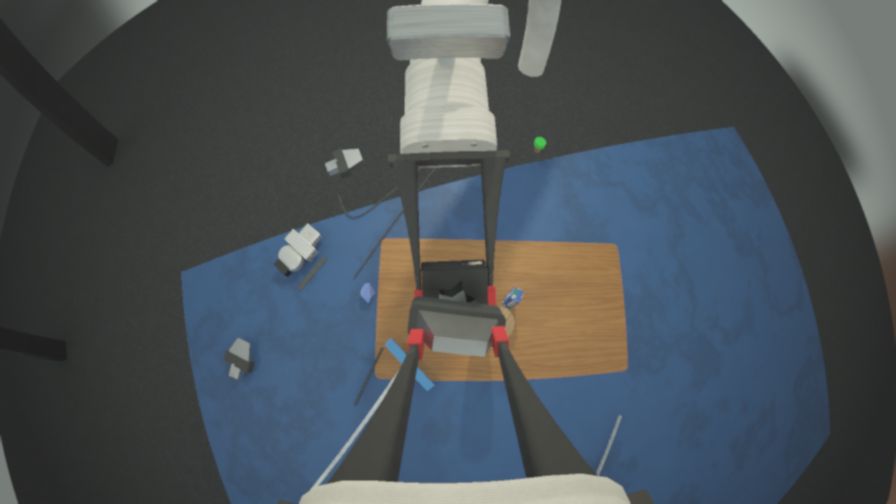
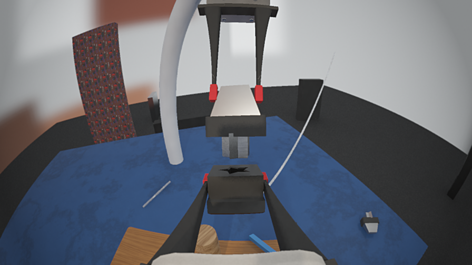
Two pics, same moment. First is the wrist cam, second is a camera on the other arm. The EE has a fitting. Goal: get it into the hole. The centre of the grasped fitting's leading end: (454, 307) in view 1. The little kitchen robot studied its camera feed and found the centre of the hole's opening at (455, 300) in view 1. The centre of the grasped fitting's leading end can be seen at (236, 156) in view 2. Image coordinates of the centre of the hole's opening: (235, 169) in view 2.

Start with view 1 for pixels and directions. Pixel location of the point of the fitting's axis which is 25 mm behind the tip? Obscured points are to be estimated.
(455, 319)
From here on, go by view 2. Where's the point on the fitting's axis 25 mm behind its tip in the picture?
(236, 129)
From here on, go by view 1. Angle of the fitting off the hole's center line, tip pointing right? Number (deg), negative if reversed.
0
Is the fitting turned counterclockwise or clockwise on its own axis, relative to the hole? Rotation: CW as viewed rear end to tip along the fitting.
clockwise
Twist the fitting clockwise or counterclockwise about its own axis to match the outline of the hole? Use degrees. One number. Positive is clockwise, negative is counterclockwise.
-10
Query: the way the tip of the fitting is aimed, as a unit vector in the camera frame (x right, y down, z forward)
[-0.03, -0.13, 0.99]
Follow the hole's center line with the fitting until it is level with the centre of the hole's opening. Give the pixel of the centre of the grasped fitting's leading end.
(453, 302)
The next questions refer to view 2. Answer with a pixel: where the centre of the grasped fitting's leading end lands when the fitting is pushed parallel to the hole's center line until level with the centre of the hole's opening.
(237, 169)
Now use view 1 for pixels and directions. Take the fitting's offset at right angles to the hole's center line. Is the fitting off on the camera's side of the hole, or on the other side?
the other side
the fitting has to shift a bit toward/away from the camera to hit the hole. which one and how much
toward, 1.1 mm
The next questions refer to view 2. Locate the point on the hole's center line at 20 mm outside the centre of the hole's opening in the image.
(234, 148)
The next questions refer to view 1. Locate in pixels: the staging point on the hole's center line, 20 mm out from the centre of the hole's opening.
(457, 309)
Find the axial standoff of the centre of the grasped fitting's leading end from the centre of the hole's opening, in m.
0.0117 m
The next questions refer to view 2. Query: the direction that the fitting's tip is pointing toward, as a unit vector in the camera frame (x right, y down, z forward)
[0.02, 1.00, 0.04]
